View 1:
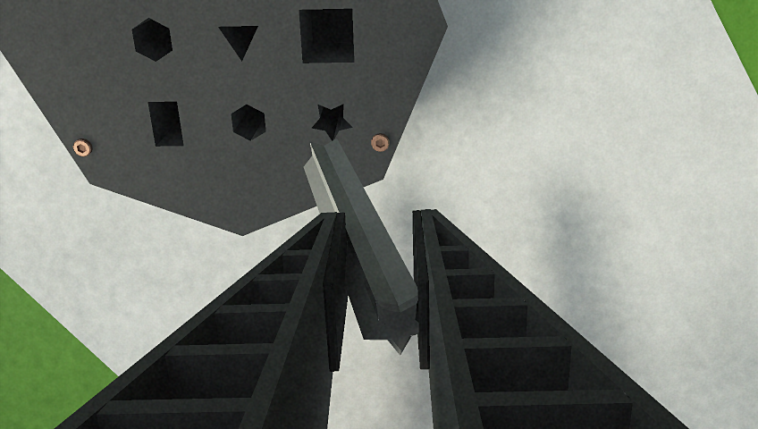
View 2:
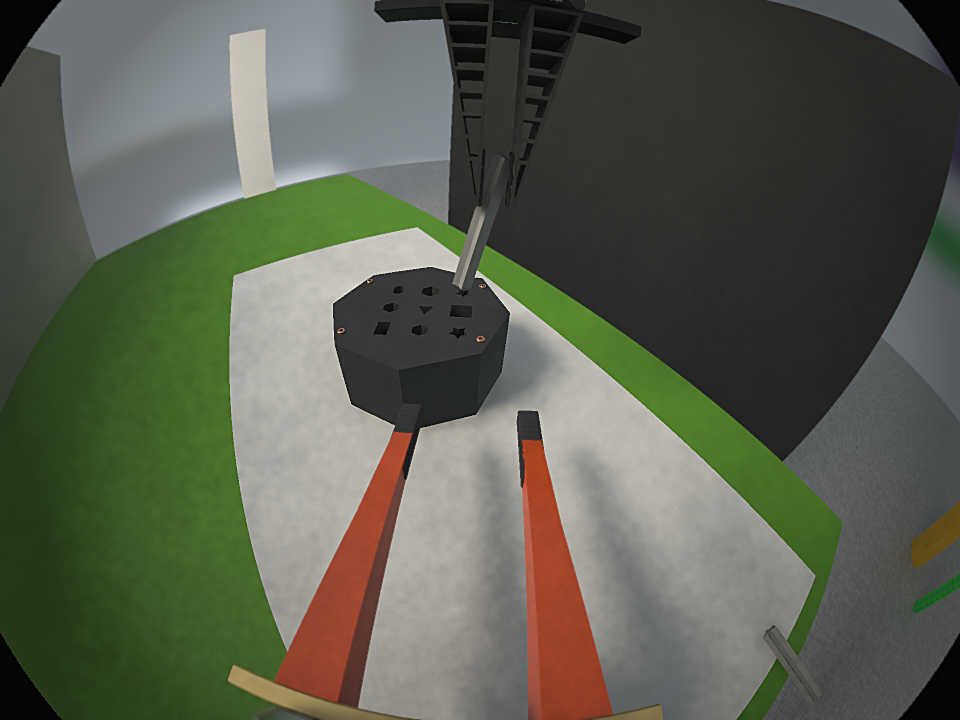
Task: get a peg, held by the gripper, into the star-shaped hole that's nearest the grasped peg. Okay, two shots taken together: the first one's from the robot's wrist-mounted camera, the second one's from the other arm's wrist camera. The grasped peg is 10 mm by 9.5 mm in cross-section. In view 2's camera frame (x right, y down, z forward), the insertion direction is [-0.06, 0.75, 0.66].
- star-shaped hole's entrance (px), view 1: (331, 121)
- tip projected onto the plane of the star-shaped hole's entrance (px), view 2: (459, 331)

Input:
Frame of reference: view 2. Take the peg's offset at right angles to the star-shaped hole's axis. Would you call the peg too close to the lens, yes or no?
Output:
No

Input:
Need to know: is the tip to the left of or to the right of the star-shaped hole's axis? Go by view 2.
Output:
right

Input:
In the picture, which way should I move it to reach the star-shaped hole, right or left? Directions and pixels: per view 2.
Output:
left
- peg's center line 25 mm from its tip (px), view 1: (343, 198)

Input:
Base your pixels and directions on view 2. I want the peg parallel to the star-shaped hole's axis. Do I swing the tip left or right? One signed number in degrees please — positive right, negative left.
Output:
13

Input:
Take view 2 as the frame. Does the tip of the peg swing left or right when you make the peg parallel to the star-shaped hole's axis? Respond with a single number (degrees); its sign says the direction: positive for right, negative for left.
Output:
13
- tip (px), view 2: (461, 285)
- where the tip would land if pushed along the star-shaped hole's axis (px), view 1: (334, 117)
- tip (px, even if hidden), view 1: (324, 156)
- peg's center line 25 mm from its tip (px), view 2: (474, 243)
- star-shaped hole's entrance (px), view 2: (458, 332)
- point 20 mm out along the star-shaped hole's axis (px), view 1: (325, 146)
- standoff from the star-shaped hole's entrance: 30 mm
